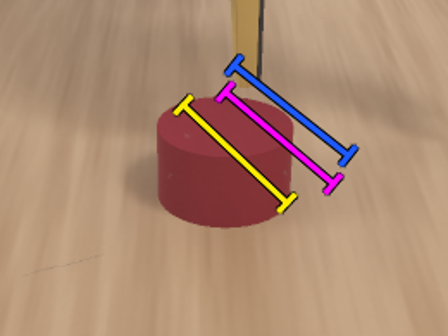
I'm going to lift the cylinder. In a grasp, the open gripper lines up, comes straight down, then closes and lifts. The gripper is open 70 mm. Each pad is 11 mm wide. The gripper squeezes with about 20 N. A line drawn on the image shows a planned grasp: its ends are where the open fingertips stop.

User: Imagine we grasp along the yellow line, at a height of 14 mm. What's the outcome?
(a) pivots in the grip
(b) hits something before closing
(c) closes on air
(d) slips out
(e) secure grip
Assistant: e
